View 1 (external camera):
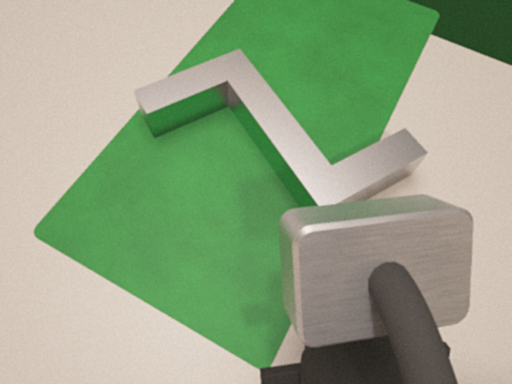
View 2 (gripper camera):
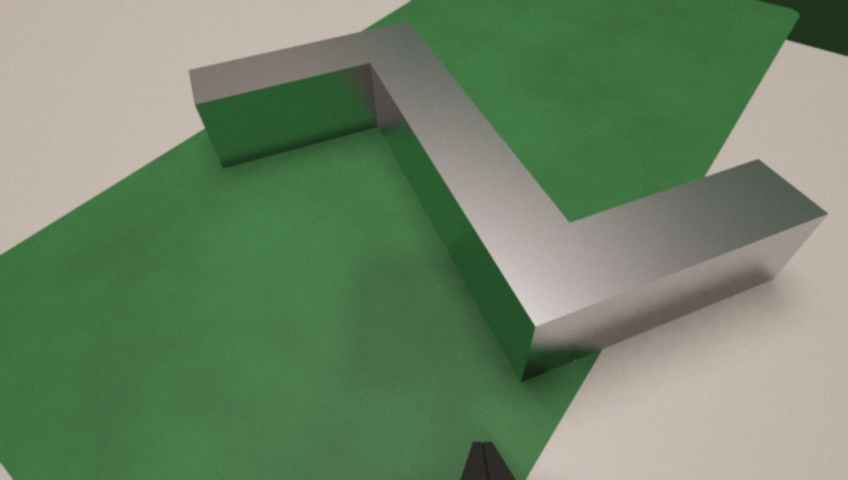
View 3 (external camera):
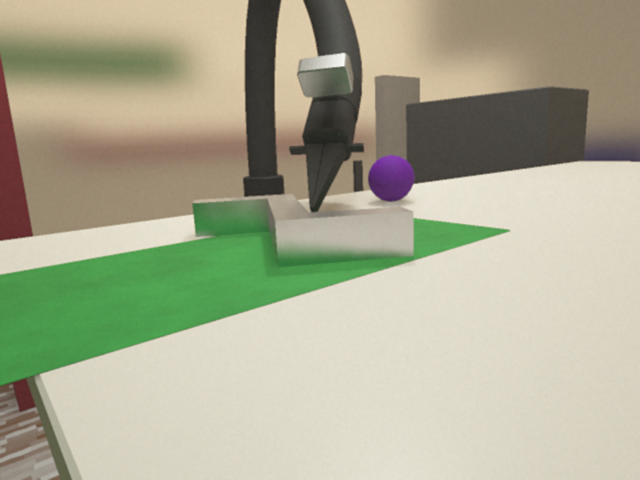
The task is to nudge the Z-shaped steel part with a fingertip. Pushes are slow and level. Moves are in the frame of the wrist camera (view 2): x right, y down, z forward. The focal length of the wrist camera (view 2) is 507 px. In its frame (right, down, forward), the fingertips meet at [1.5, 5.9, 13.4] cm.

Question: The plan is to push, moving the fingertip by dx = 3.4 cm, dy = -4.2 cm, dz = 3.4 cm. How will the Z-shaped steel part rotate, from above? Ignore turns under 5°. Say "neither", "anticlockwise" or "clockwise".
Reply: anticlockwise

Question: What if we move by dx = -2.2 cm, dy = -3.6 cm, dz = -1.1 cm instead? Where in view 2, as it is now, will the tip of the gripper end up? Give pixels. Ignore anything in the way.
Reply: [397, 332]

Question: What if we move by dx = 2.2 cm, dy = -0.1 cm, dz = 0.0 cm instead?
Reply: [567, 460]

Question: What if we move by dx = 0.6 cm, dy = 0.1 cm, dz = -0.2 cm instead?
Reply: [503, 469]
